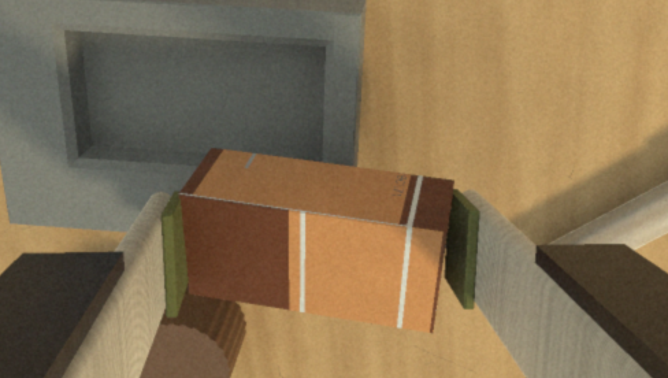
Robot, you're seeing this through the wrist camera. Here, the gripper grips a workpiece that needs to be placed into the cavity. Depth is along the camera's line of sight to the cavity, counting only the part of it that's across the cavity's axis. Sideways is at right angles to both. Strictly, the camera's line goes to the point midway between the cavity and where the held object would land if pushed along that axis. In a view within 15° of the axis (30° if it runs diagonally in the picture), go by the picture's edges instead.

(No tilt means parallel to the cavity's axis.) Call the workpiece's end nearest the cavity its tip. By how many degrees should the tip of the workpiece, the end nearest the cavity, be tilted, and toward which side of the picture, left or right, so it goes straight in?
2° to the left
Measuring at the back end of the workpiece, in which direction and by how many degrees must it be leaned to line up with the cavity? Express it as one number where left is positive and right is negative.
-2°
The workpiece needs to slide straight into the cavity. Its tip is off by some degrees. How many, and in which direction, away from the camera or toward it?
11 degrees, toward the camera.
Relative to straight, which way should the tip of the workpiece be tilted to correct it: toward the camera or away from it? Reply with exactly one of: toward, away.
away
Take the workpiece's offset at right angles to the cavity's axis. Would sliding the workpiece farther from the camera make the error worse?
Yes
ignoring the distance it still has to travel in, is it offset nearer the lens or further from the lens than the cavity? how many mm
further from the lens, 7 mm
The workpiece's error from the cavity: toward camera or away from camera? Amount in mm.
Away from camera, 7 mm.
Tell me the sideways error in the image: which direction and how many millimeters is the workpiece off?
Right, 41 mm
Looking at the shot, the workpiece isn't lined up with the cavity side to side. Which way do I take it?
Left
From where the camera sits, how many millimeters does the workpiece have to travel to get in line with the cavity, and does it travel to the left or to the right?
41 mm, to the left
